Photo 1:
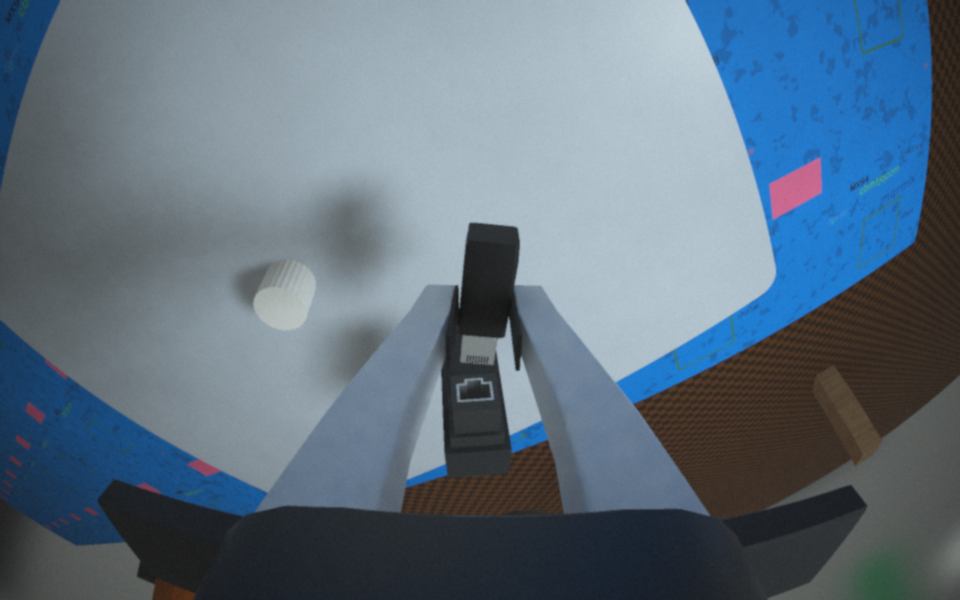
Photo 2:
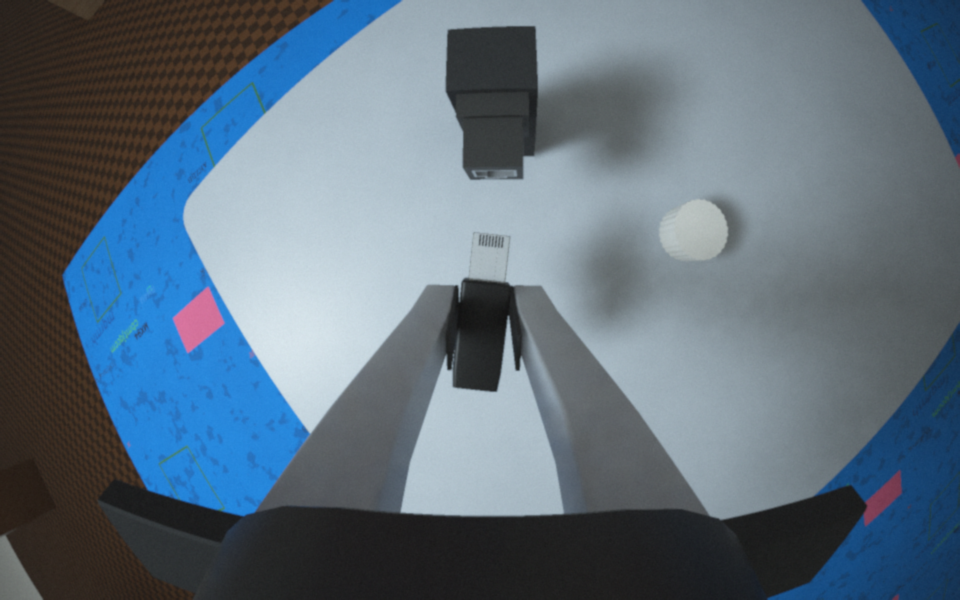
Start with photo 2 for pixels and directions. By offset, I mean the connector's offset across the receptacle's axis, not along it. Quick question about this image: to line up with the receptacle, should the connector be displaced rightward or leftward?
It should be displaced rightward.
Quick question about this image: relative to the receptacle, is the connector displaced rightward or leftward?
It's displaced leftward.
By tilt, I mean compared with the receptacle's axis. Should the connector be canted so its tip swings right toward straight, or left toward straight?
Left
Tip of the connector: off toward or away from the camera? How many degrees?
Toward, 3°
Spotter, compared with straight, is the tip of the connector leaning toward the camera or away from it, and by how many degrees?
Toward the camera, 3°
